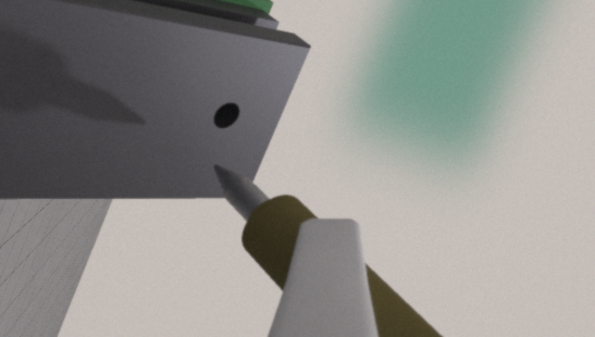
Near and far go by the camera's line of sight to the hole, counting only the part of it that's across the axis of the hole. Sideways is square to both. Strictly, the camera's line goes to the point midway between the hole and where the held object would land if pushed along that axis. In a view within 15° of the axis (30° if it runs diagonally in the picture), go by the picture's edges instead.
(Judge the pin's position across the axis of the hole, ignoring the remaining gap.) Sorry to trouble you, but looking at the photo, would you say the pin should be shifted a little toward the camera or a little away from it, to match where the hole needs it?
away

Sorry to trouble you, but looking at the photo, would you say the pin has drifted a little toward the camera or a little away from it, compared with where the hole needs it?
toward

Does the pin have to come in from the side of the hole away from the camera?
No

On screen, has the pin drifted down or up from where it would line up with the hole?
Down

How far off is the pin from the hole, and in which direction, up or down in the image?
7.5 mm down
